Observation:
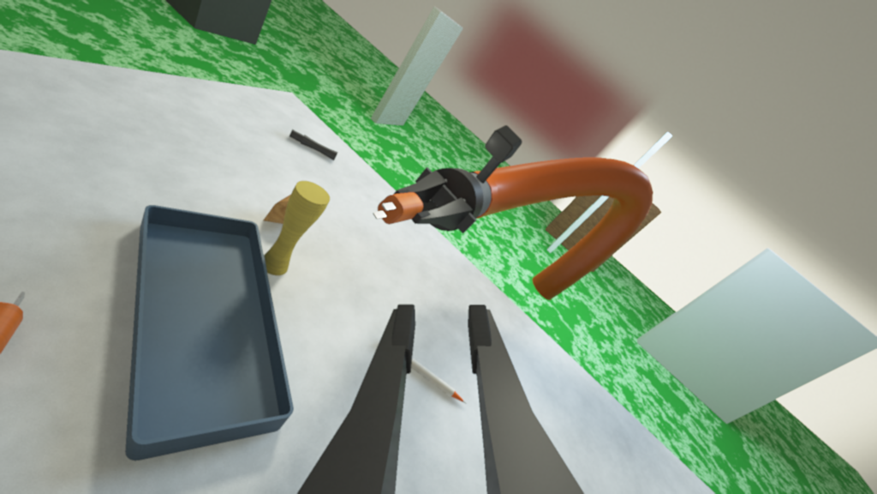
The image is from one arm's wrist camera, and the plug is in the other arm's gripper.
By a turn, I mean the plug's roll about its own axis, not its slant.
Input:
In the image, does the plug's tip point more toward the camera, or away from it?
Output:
Toward
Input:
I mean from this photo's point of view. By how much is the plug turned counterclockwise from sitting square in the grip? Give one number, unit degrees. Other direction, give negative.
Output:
-8
